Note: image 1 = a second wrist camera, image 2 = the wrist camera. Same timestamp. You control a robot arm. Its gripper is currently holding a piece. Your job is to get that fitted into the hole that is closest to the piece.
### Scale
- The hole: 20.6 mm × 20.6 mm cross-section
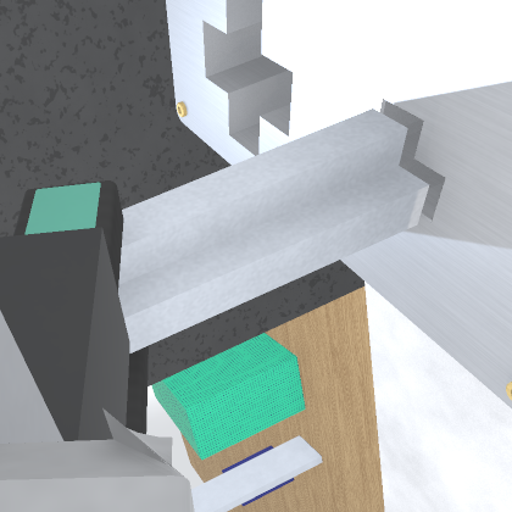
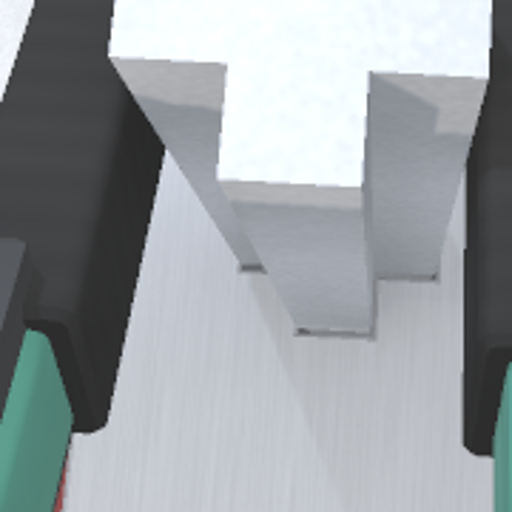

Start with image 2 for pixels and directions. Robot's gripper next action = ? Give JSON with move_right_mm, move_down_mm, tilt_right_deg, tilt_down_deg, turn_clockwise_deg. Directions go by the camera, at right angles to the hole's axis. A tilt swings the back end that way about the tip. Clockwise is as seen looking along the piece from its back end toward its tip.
{"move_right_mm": 0.1, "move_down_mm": 0.0, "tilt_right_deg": 0, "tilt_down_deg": 0, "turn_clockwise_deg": 0}
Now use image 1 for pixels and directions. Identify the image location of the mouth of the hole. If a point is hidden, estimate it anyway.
(388, 169)
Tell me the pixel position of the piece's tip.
(377, 174)
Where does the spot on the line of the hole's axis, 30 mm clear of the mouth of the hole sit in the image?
(231, 237)
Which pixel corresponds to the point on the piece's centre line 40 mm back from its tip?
(162, 266)
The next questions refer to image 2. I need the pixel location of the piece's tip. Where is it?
(340, 233)
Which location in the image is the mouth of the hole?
(341, 237)
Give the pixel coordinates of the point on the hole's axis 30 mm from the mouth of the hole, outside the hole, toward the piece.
(329, 171)
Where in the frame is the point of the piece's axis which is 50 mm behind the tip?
(317, 92)
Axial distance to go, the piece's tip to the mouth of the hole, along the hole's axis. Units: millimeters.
2.2 mm
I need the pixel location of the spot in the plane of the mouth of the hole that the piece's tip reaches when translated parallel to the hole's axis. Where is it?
(340, 237)
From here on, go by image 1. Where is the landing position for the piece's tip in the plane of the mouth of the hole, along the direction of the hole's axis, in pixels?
(388, 170)
